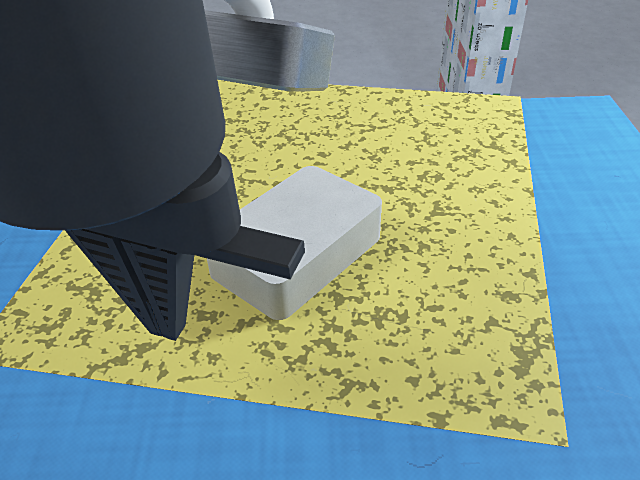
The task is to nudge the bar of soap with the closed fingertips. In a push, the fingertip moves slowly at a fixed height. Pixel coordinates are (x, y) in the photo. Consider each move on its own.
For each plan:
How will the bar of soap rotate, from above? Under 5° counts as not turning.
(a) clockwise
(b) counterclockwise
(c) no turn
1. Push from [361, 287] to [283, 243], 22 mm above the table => a
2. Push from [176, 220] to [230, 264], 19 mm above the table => b
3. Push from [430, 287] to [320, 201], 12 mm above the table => b
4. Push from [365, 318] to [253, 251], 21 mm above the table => a
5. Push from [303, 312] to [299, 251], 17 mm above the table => a
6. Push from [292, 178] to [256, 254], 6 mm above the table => b
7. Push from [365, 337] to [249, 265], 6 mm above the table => a
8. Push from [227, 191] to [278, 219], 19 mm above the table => c
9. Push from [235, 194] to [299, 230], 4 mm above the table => a
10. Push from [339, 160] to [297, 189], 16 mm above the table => b
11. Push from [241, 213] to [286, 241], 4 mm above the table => c
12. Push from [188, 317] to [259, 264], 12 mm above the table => c
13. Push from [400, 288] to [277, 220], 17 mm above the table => c
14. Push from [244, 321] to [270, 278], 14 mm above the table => c
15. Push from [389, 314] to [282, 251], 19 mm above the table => a
